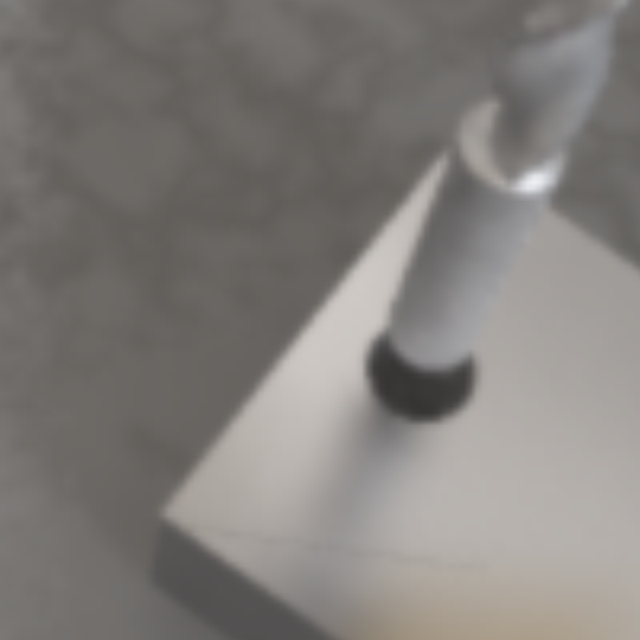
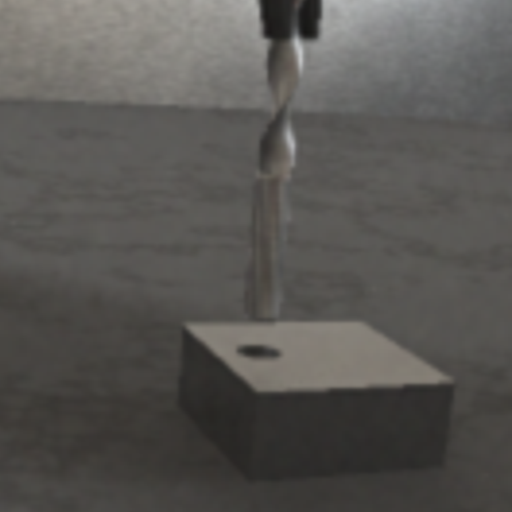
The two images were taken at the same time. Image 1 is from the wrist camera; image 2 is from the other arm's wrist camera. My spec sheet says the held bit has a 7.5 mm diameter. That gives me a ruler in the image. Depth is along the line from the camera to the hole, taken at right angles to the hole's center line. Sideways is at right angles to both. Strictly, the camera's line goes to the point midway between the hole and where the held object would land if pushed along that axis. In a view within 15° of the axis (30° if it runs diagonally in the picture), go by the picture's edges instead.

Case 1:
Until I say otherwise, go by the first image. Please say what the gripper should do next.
It's lined up and straight, so push it straight in.
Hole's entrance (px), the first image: [421, 369]
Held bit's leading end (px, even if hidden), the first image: [429, 331]
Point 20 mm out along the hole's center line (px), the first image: [469, 265]
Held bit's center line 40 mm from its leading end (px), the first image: [546, 66]
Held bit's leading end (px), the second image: [260, 317]
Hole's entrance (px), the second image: [259, 352]
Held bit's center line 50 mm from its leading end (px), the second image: [282, 82]
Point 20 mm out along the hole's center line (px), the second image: [268, 261]
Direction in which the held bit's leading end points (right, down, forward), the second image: [-0.09, 0.98, 0.18]
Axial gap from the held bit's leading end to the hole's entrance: 8 mm
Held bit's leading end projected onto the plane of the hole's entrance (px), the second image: [257, 352]
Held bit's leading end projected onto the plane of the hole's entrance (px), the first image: [412, 369]
